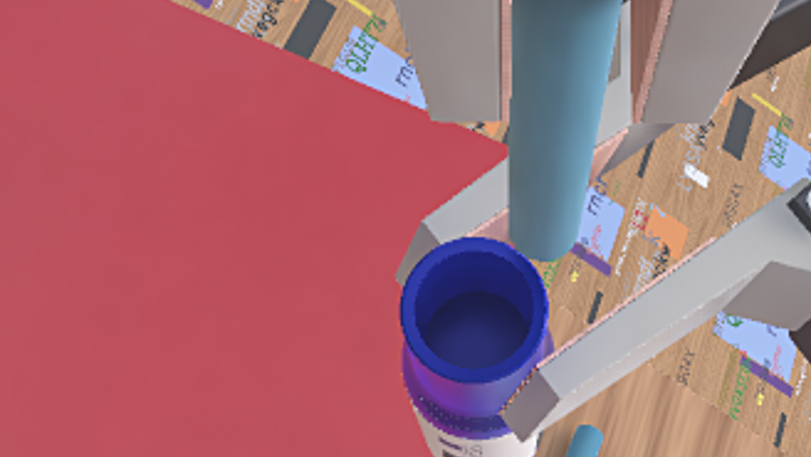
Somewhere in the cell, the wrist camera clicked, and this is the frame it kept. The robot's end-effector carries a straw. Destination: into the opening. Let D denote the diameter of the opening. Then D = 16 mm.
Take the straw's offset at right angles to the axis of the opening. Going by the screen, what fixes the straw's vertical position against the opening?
Bring it lower

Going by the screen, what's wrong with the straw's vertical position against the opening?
It's high

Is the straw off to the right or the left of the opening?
It's off to the right.
